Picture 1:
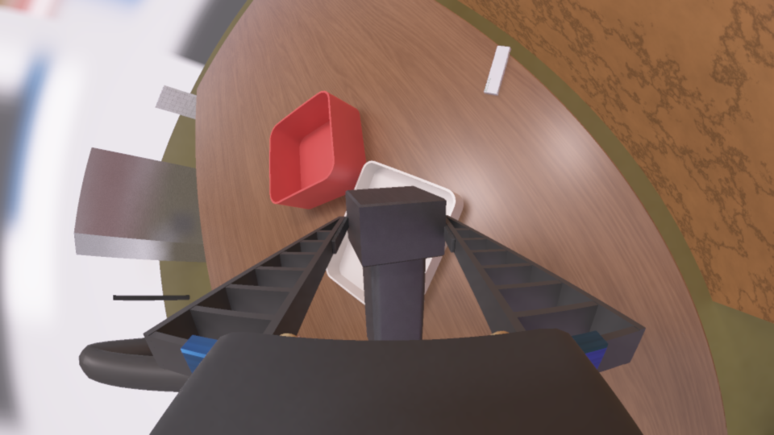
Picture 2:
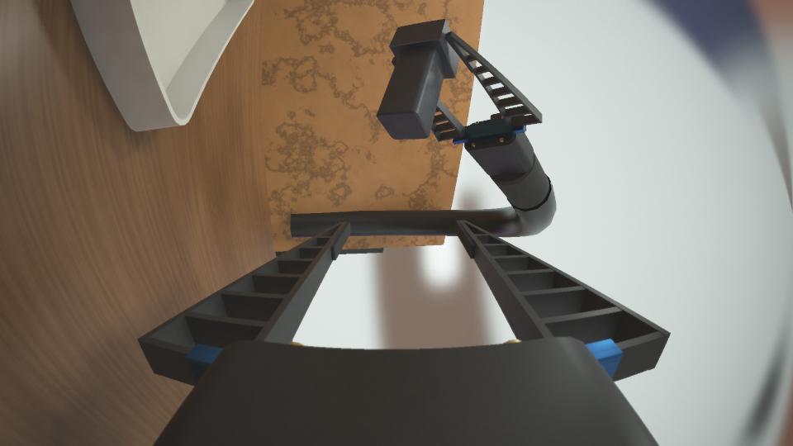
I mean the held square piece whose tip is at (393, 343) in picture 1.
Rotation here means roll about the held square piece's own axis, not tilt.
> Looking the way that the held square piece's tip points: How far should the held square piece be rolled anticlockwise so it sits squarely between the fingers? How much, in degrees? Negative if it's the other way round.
-17
